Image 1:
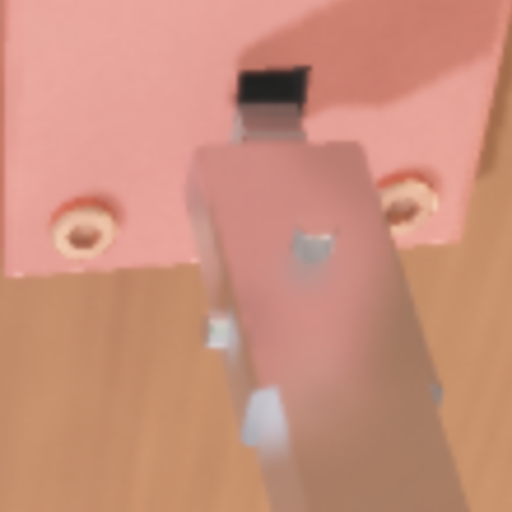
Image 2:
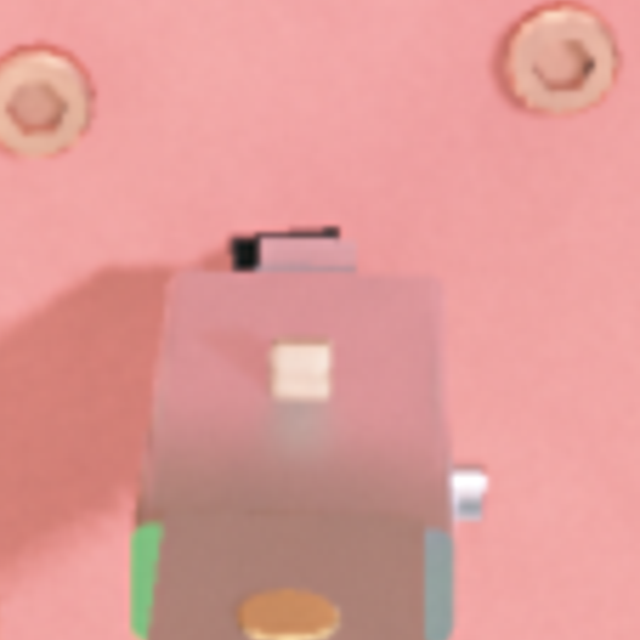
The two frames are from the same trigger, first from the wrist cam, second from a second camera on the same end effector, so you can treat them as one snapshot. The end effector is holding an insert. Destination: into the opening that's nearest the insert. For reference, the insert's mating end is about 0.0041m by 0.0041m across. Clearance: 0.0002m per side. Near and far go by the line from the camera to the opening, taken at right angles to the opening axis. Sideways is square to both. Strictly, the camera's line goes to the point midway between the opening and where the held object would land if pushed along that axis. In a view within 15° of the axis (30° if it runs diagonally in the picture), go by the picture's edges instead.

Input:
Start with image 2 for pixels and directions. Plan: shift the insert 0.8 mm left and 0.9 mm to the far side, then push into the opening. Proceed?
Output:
No. Roll the insert 6 degrees counterclockwise, as seen from its tail end. Then make that move, and push it straight in.

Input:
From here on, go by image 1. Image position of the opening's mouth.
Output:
(271, 98)

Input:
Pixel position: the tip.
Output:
(260, 127)

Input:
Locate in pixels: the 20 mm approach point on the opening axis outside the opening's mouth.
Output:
(321, 299)

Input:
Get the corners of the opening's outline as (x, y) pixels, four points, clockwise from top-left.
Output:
(241, 74), (307, 68), (300, 122), (235, 127)

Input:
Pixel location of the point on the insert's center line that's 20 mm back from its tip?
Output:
(317, 331)

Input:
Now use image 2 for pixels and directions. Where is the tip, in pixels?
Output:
(308, 280)

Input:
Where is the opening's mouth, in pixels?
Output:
(289, 282)

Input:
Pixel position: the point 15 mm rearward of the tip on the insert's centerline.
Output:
(300, 433)

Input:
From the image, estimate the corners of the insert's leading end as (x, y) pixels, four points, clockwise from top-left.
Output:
(261, 236), (356, 237), (355, 324), (261, 323)

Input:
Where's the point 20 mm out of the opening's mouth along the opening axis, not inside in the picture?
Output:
(287, 491)

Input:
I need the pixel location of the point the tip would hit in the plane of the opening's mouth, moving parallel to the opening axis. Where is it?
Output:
(308, 263)

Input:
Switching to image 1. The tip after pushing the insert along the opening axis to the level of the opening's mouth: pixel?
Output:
(256, 109)
